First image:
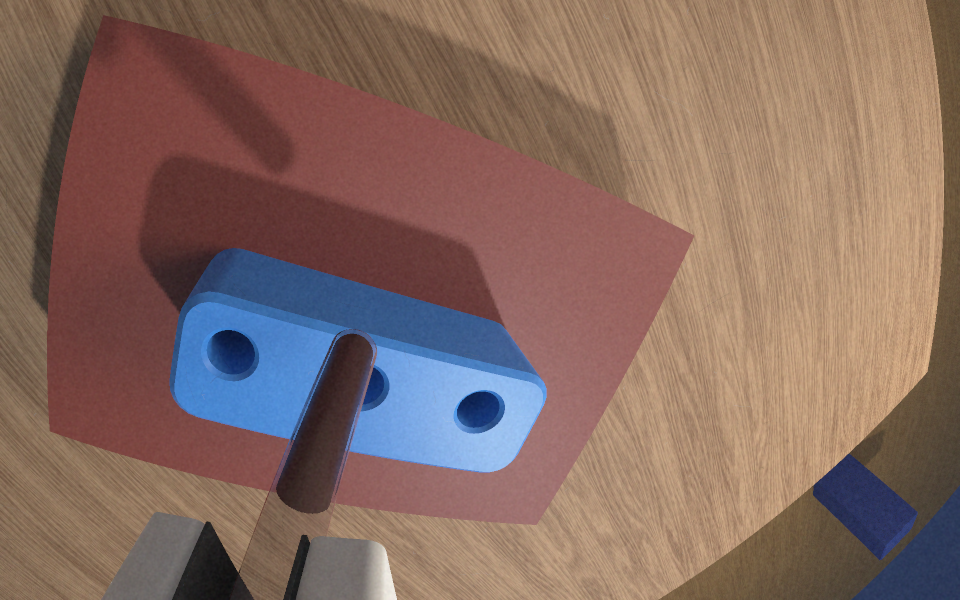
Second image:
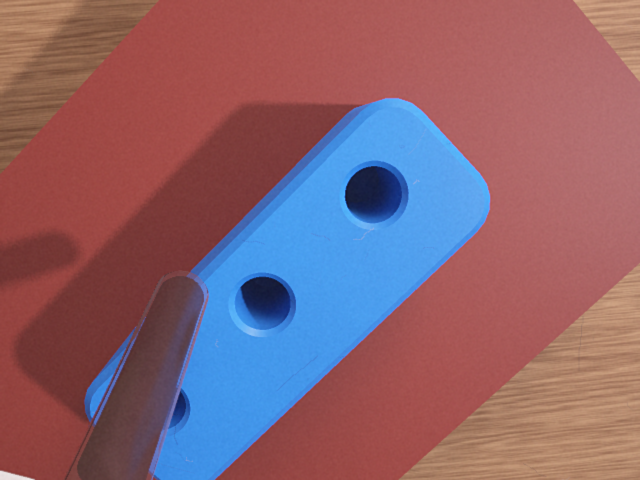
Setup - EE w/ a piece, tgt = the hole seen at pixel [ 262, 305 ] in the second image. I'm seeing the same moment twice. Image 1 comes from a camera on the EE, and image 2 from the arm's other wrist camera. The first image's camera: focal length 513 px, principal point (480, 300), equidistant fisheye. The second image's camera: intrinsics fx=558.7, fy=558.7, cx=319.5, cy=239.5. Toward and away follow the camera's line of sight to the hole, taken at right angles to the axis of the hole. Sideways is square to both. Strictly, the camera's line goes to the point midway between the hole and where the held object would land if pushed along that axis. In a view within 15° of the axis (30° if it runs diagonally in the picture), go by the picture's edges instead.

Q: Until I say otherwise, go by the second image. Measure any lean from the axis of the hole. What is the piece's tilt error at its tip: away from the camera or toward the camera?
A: The tip is off by 15° toward the camera.
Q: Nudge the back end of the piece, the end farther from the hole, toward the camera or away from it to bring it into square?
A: Toward the camera
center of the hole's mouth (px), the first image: (360, 387)
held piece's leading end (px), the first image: (355, 347)
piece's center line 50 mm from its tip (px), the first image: (291, 529)
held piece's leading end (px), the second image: (183, 291)
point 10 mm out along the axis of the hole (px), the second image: (259, 321)
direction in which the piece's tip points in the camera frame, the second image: [0.00, -0.46, 0.89]
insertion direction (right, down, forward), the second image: [-0.05, -0.20, 0.98]
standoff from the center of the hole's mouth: 8.5 mm
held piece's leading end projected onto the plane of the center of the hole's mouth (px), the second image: (191, 279)
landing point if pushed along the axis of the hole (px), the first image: (353, 330)
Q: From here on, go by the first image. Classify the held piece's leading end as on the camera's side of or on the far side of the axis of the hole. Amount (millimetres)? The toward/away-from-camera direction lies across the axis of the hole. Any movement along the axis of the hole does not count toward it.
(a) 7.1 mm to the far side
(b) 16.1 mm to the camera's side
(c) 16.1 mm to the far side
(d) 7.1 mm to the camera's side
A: b
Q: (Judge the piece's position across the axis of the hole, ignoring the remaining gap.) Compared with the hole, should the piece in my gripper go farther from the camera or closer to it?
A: It should go farther from the camera.
